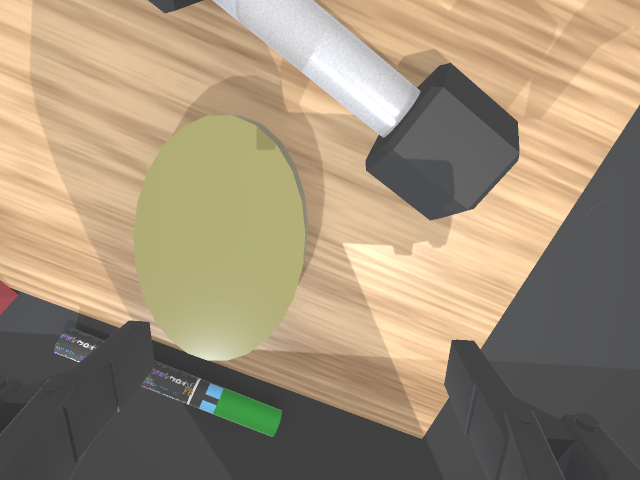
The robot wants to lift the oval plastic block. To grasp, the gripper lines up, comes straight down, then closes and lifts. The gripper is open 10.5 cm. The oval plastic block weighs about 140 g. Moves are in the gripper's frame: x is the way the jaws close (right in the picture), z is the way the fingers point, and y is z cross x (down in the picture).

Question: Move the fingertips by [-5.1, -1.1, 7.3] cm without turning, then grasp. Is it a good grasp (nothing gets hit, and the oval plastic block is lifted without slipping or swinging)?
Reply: Yes

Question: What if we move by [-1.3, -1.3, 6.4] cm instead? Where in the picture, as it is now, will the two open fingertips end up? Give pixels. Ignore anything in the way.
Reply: [184, 248] and [390, 259]

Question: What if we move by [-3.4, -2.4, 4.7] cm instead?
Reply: [123, 235] and [350, 246]

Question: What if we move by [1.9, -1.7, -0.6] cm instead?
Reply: [196, 314] and [522, 333]

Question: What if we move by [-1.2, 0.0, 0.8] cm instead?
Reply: [132, 330] and [409, 346]
